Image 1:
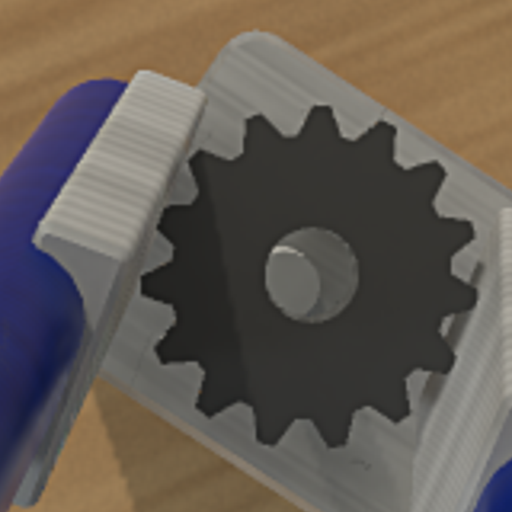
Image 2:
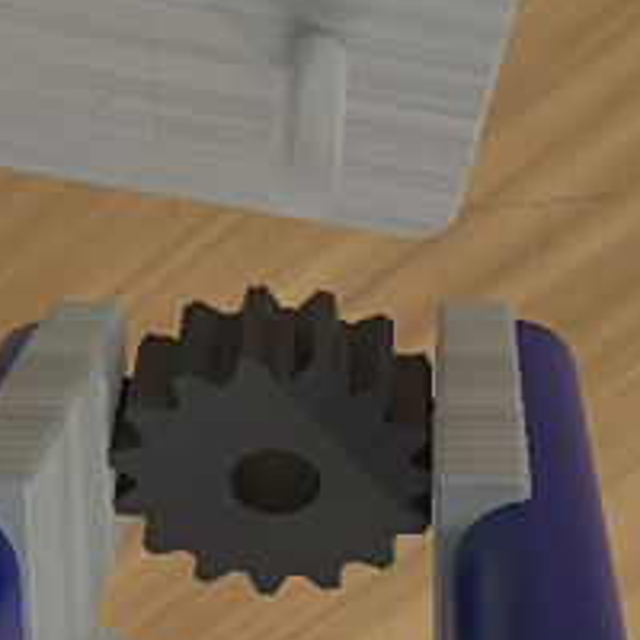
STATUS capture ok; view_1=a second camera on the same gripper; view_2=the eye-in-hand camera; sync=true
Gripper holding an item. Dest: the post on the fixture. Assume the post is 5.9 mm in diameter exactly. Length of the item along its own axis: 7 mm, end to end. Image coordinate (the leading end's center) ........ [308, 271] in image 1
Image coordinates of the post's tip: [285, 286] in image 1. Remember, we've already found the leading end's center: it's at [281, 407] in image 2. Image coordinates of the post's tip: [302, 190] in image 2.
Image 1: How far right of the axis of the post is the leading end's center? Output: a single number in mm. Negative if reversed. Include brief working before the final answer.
Leading end at [308, 271], post at [285, 286]
Gap along the axis ≈ 22.7 mm
Pushed straight on, it lands at [297, 260]
Its miss has a component of 11.8 px right
Scale that way ≈ 11.78 px/mm
Offset = 11.8 / 11.78 = 1.0 mm
=> +1.0
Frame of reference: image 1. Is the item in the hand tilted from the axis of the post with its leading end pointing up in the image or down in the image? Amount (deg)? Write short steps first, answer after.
Leading end at [308, 271]
10 mm back along its center line: [313, 276]
If it were straight, that would be at [314, 276]
The difference has a component of 0.5 px up in the image
At about 15.04 px/mm, that's 0.5 / 15.04 = 0.0 mm
Its tail end leans asin(0.0 / 10) = 0° that way
=> 0 degrees
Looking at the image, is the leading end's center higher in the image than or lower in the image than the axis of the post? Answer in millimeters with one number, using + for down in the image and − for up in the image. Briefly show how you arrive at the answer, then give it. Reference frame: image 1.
Leading end at [308, 271], post at [285, 286]
Gap along the axis ≈ 22.7 mm
Pushed straight on, it lands at [297, 260]
Its miss has a component of 26.2 px up in the image
Scale that way ≈ 11.95 px/mm
Offset = 26.2 / 11.95 = 2.2 mm
=> -2.2
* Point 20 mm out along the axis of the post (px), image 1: [292, 299]
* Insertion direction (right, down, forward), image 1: [-0.14, 0.16, 0.98]
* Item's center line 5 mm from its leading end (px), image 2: [277, 458]
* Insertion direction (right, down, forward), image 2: [0.00, -0.56, 0.83]
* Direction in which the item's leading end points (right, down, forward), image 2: [-0.01, -0.56, 0.83]
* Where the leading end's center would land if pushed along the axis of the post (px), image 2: [301, 213]
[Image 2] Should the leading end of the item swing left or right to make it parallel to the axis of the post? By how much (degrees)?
Right, 1 degree
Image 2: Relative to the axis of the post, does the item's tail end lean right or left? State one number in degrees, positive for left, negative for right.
-1
